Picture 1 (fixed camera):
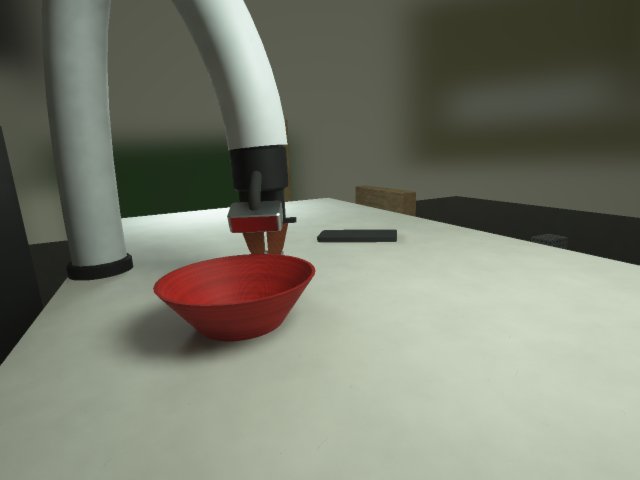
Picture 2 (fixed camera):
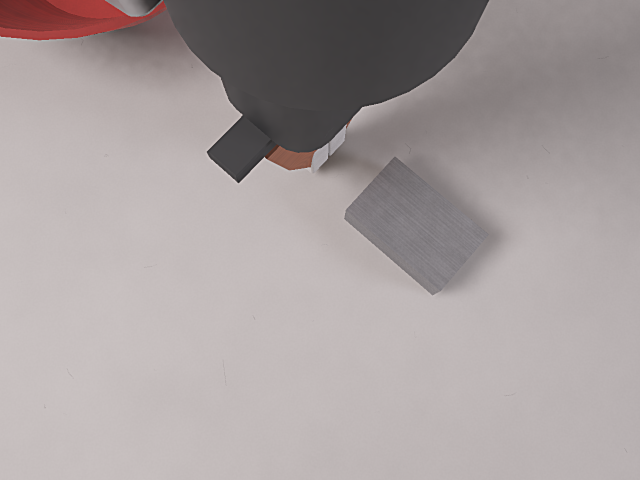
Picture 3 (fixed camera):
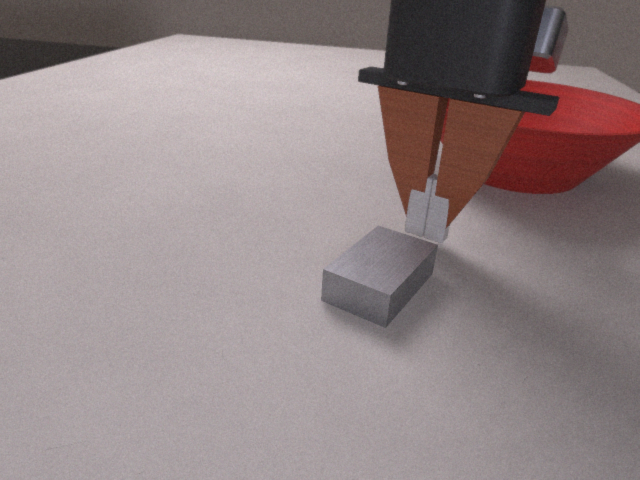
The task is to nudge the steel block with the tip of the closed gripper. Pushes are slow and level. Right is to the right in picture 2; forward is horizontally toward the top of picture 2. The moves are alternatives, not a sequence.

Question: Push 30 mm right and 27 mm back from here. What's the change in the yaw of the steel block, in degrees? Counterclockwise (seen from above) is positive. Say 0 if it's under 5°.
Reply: 0

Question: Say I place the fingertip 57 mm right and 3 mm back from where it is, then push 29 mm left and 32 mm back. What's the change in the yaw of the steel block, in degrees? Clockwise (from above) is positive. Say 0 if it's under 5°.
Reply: -42

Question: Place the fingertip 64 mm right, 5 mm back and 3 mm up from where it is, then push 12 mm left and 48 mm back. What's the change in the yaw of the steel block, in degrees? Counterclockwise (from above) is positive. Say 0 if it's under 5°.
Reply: -47

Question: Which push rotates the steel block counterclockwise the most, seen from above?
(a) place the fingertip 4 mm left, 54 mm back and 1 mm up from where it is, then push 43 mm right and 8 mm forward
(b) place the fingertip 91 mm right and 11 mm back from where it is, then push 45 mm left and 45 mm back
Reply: (a)

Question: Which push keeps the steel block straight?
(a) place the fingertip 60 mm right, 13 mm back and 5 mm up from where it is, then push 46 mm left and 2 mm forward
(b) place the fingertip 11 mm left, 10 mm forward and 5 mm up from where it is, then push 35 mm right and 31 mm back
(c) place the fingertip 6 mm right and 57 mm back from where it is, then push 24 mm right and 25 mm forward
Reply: (b)

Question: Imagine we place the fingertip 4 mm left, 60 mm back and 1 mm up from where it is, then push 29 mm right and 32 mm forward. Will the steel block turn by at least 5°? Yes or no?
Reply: Yes

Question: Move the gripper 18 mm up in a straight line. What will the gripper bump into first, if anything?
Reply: Nothing

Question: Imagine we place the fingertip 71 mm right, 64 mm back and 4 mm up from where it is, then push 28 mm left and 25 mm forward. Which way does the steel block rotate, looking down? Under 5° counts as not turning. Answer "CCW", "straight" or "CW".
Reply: straight

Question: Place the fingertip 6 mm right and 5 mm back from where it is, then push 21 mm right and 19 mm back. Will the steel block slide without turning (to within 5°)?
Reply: Yes

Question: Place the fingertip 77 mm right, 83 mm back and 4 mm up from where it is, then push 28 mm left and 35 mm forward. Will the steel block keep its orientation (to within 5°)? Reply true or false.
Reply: true
